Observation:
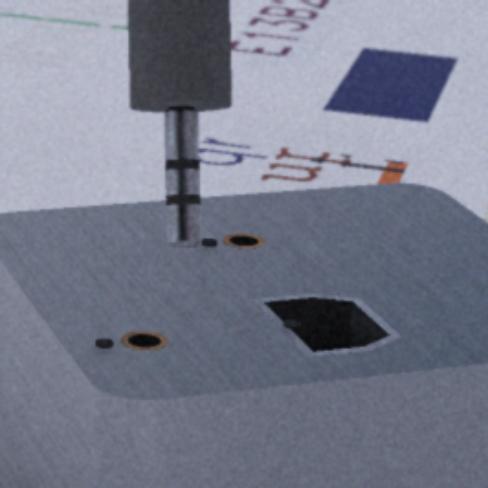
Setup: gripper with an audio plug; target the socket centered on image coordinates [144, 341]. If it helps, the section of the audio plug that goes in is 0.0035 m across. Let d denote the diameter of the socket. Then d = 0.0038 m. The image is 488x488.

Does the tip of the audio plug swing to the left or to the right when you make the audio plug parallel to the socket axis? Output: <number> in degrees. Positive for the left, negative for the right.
+4
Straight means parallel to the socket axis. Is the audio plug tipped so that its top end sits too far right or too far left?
left
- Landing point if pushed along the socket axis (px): [176, 394]
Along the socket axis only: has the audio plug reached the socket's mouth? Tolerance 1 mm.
No
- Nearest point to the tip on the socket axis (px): [150, 200]
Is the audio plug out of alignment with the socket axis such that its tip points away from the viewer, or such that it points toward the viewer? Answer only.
Toward
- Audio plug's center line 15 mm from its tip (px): [180, 97]
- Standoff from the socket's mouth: 16 mm
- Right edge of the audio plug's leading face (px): [196, 247]
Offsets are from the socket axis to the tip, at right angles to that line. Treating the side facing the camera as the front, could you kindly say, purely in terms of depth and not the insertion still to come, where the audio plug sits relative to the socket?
In front of it
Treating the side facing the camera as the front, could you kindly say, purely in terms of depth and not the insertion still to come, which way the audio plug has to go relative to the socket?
Toward the back
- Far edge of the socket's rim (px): [144, 334]
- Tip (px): [184, 247]
